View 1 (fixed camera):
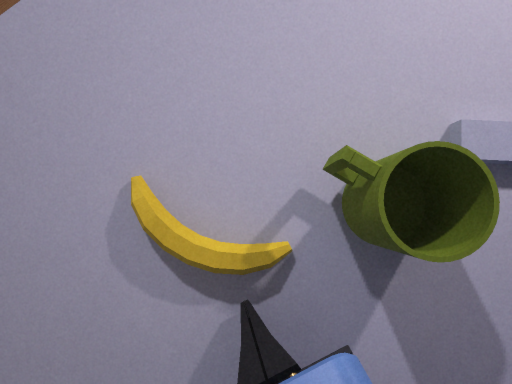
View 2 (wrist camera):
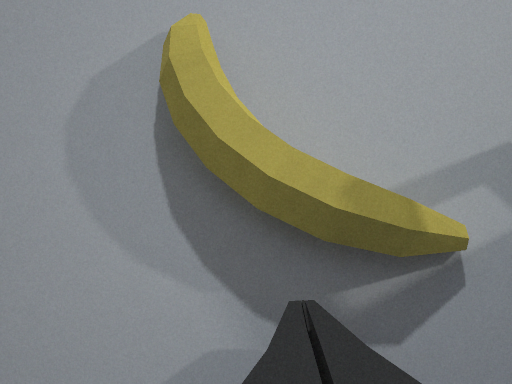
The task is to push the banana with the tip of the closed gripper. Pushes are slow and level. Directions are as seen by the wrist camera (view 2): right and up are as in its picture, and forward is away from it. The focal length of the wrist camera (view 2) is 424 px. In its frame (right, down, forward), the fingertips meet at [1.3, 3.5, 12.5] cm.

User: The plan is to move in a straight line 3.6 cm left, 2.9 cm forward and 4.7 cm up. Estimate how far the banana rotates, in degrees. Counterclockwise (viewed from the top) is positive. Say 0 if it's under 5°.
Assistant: 0

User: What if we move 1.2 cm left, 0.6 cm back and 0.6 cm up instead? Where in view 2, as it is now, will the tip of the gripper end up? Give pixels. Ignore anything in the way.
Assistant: [259, 293]
